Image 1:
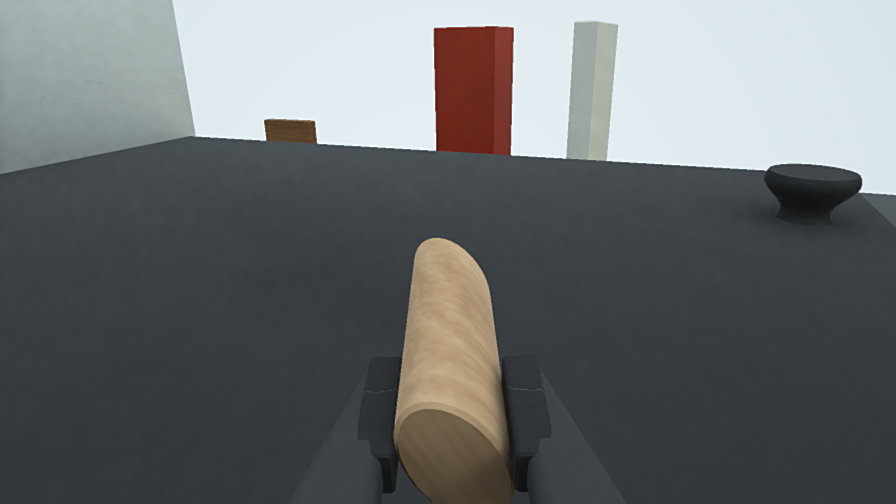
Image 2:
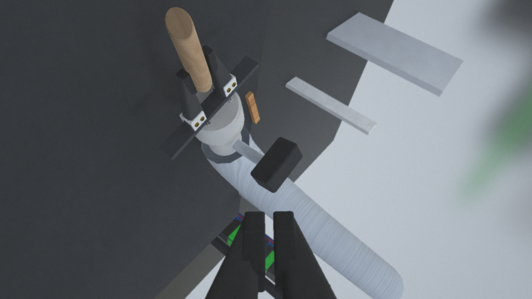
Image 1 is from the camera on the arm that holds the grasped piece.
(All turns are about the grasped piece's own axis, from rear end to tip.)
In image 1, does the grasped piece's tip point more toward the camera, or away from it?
Away
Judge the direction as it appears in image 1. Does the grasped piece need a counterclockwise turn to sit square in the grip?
No
